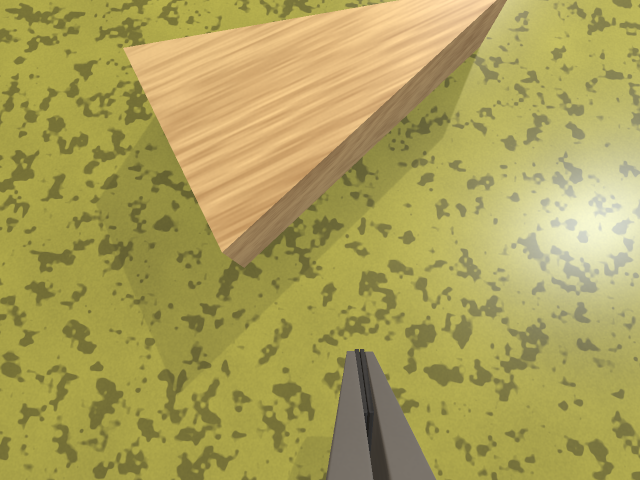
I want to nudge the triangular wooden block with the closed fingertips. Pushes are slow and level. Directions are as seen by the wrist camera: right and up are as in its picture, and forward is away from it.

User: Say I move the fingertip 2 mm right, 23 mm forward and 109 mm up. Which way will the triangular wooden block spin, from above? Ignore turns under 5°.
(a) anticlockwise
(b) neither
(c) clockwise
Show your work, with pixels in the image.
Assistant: The push goes from [358, 372] to [357, 10].
In the image, it goes mostly up.
The center of mass is at [297, 112].
The push's line passes right of the center of mass.
Pushing up, right of the center of mass, turns it counterclockwise.
Answer: a
